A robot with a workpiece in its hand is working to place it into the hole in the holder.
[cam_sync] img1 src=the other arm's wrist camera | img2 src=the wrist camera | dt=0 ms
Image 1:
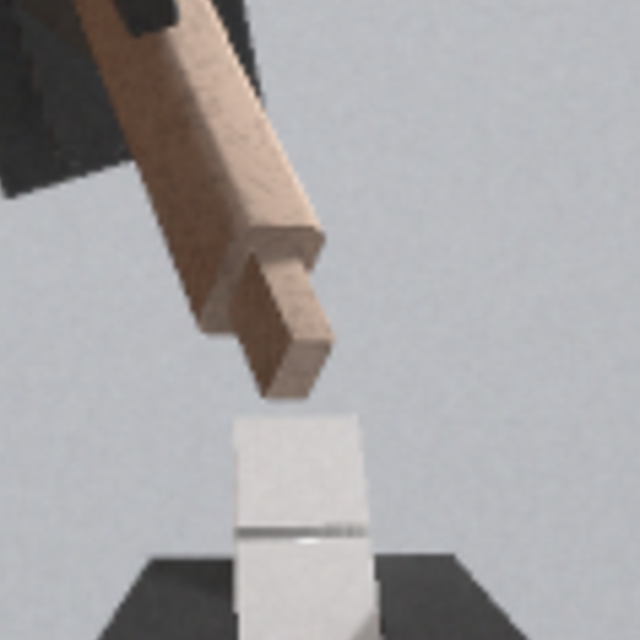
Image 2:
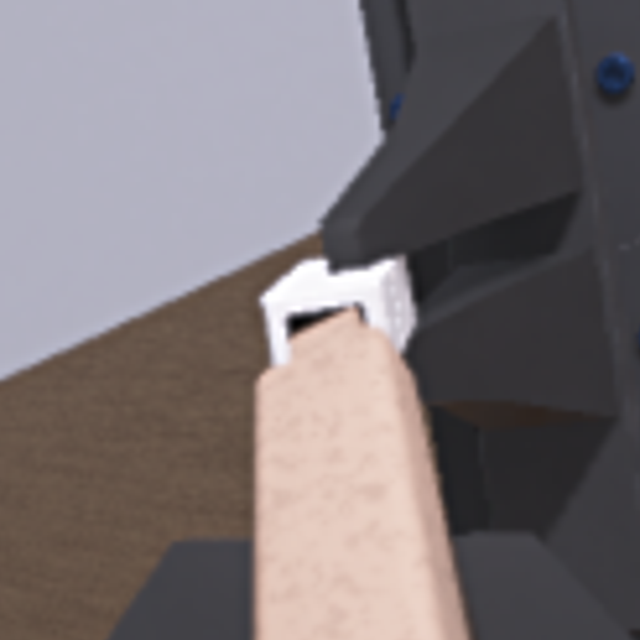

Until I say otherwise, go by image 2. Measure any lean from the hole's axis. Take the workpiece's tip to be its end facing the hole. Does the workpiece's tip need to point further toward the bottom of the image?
Yes
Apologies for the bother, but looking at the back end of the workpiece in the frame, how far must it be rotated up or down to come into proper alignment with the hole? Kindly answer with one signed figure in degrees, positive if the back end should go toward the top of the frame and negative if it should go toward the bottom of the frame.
+14°
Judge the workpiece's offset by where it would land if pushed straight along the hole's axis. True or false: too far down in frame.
False
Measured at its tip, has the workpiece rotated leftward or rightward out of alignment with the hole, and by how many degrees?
Leftward, 10°
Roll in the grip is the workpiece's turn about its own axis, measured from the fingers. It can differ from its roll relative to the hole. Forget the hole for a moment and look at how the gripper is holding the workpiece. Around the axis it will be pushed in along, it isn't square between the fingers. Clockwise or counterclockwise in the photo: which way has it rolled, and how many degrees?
counterclockwise, 28 degrees
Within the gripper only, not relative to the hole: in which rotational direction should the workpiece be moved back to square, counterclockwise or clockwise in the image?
Clockwise
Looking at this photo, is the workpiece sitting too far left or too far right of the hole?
It's sitting too far right.
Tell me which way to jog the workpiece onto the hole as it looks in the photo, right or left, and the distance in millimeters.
Left, 1 millimeter
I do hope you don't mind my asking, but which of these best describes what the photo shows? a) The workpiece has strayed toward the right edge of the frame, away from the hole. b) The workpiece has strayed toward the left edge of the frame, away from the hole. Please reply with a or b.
a
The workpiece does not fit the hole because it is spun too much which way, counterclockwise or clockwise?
counterclockwise
